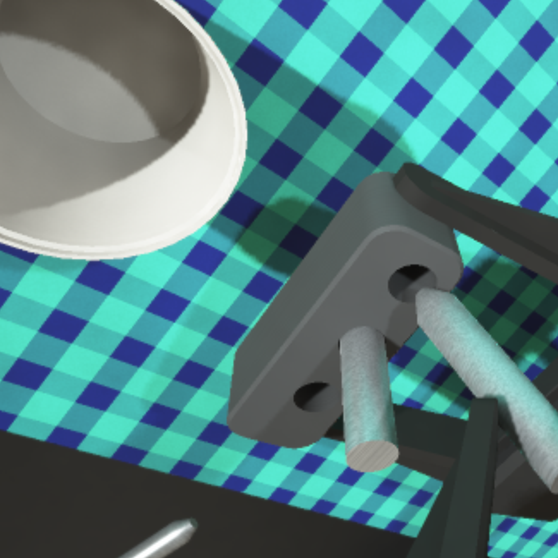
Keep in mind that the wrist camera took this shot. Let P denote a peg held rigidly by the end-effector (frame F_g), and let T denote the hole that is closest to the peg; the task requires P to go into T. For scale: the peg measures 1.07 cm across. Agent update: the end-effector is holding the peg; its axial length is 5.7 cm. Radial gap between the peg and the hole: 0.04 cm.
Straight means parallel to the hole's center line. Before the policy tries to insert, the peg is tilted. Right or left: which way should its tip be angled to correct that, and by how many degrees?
Right, 21 degrees

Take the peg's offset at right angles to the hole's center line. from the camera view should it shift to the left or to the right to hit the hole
to the left

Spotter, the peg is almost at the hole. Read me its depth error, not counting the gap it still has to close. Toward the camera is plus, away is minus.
-2.9 mm

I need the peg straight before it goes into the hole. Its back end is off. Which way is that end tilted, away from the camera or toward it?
Away from the camera.

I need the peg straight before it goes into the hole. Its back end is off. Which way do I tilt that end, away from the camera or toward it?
Toward the camera.

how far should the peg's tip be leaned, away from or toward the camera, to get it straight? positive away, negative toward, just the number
+5°
